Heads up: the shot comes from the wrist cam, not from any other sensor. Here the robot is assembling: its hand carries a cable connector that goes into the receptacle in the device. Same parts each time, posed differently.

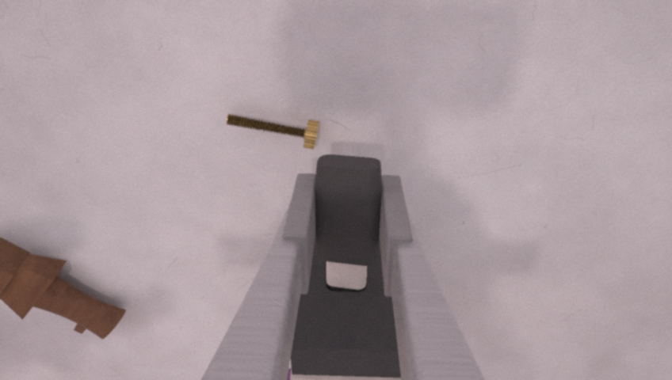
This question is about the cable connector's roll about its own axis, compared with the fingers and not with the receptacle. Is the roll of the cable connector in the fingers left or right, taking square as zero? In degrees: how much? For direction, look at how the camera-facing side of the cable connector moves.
left, 9.2 deg

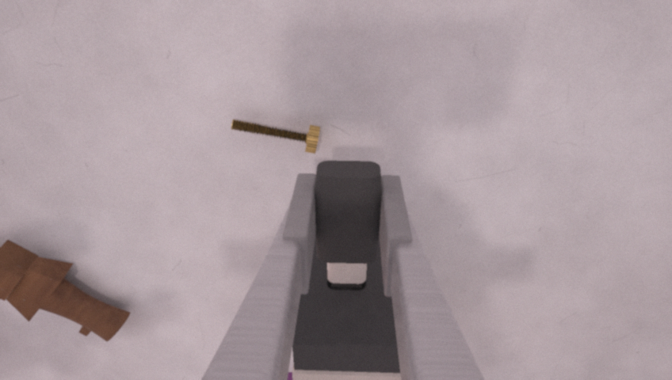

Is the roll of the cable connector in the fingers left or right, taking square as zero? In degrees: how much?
0.0 deg

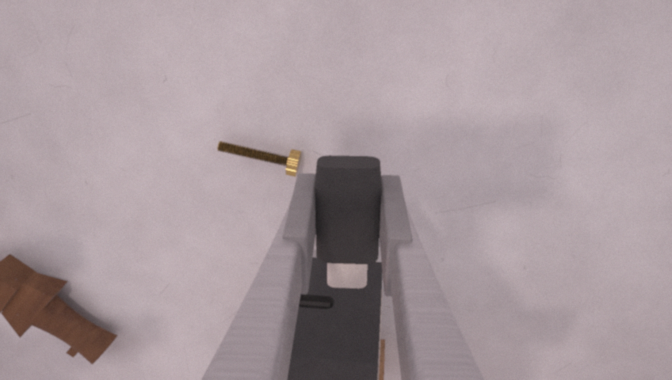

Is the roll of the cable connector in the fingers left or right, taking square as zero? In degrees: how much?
left, 1.3 deg

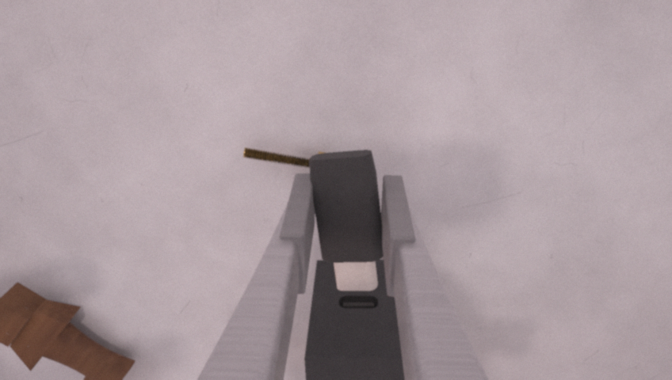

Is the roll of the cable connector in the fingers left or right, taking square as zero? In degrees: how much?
left, 11.9 deg

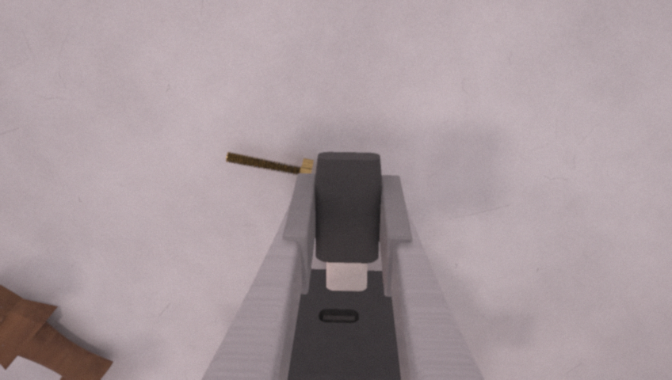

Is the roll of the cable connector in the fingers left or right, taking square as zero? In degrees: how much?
0.0 deg

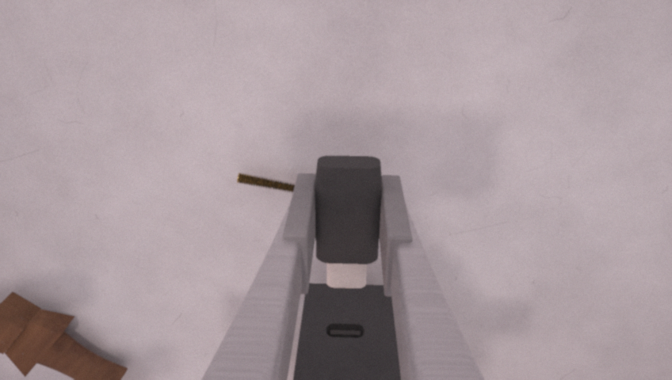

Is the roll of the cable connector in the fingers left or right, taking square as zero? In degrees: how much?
0.0 deg

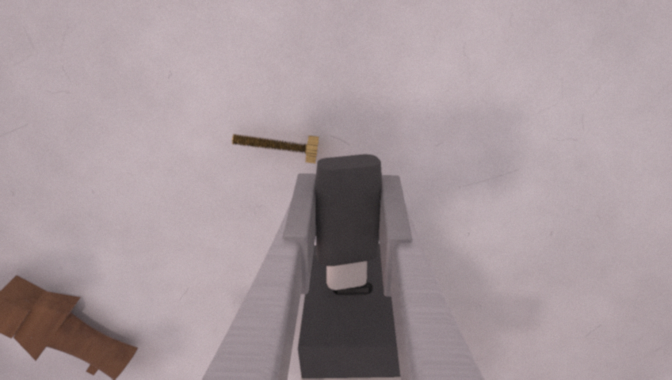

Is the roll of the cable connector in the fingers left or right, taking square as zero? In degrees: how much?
right, 17.0 deg

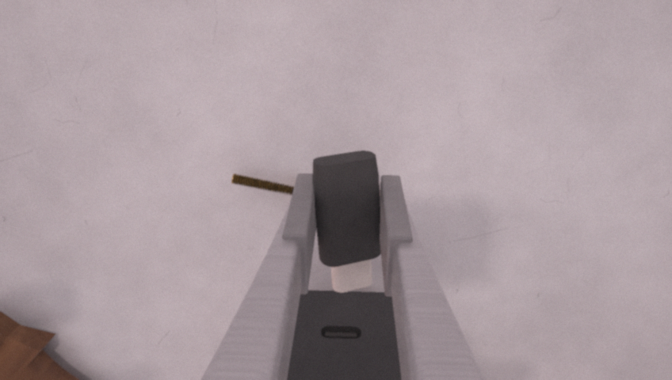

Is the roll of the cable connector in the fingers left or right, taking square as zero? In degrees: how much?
right, 19.3 deg
